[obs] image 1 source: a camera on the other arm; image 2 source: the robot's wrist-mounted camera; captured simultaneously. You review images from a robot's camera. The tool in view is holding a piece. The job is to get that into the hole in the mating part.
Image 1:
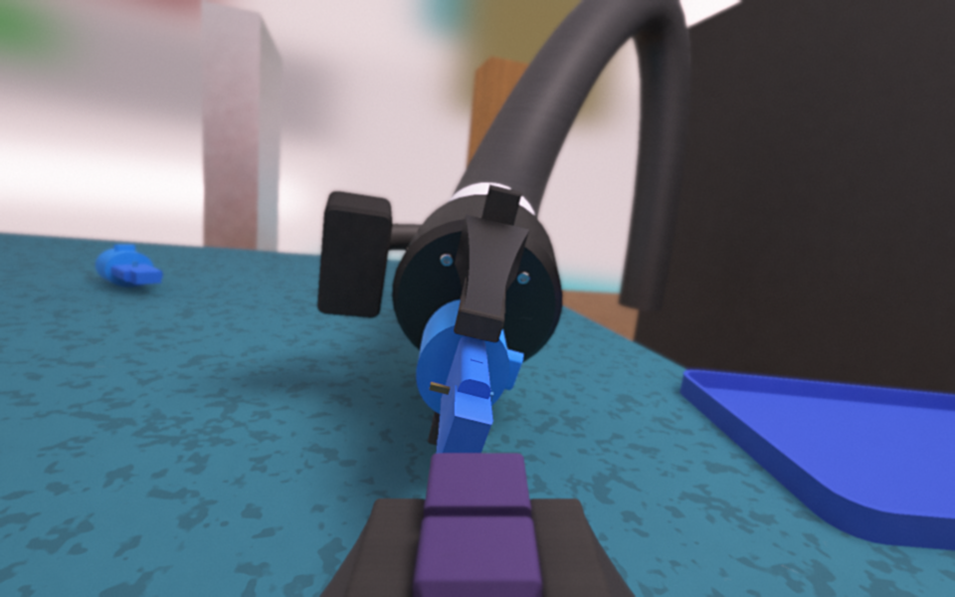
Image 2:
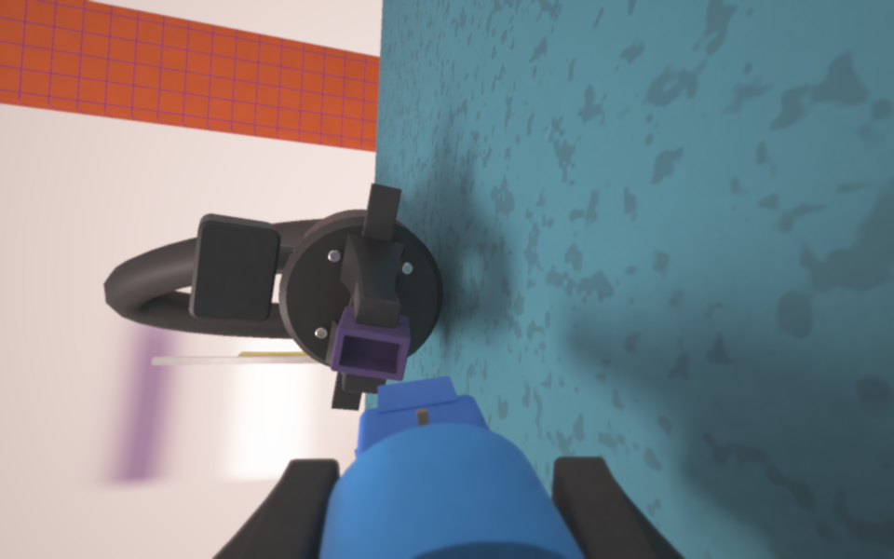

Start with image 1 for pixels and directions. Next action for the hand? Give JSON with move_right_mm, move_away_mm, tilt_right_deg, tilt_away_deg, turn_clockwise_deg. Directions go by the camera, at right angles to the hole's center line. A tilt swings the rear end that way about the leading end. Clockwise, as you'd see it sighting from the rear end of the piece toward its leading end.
{"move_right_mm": 3.0, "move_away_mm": -11.7, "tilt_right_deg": 2, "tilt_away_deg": -2, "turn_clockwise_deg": 17}
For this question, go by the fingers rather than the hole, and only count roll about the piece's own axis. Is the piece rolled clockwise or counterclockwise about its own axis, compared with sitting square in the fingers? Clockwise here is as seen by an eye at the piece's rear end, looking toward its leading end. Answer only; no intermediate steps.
Counterclockwise
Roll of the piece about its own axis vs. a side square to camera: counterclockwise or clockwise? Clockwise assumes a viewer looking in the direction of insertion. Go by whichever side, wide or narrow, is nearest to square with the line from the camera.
Counterclockwise
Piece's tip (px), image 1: [463, 448]
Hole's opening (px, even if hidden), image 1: [477, 507]
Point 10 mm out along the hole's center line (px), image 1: [477, 466]
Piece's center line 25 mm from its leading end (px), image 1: [463, 394]
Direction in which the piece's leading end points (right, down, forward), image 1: [0.03, 0.32, -0.95]
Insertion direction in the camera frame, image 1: [0.00, 0.34, -0.94]
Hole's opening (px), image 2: [370, 354]
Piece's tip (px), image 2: [415, 397]
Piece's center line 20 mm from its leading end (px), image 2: [424, 444]
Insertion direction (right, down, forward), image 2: [-0.12, -0.22, 0.97]
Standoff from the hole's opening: 29.9 mm
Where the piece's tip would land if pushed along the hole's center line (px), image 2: [410, 350]
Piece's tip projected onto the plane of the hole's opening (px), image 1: [458, 560]
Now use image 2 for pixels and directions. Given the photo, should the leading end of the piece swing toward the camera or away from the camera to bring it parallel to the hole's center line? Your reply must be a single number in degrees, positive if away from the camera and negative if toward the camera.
-2
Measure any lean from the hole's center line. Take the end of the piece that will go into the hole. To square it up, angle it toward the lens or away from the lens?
Toward the lens
